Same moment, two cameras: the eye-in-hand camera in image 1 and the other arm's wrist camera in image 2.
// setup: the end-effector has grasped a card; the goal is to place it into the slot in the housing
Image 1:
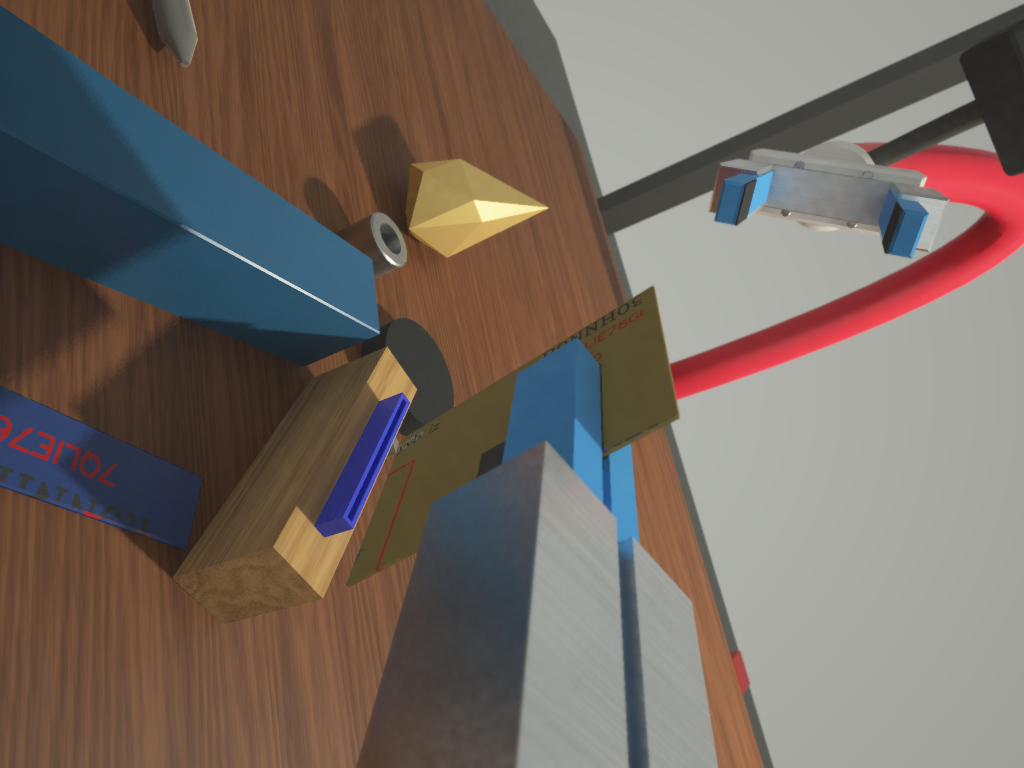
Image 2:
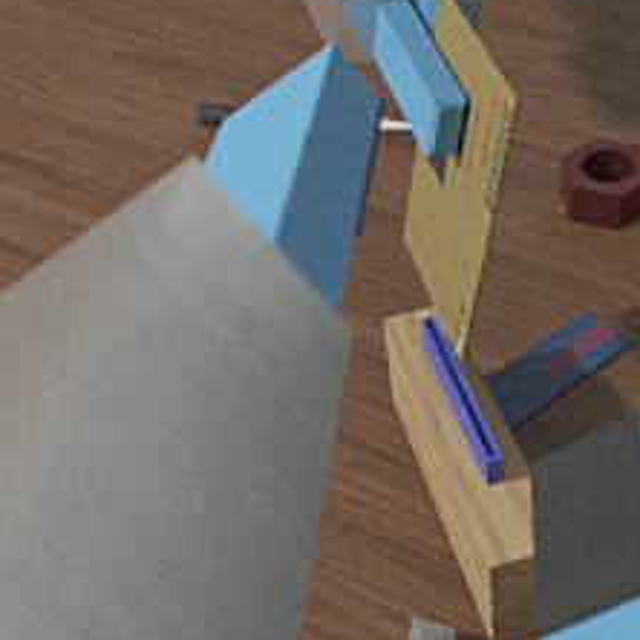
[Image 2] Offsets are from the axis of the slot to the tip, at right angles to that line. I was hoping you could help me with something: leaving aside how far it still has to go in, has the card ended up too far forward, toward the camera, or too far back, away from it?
back
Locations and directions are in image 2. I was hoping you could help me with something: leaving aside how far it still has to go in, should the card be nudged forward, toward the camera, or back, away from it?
forward
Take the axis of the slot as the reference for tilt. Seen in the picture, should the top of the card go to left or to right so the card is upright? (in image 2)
left
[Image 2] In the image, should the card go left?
No
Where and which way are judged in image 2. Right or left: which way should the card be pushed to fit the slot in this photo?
It should be pushed to the right.
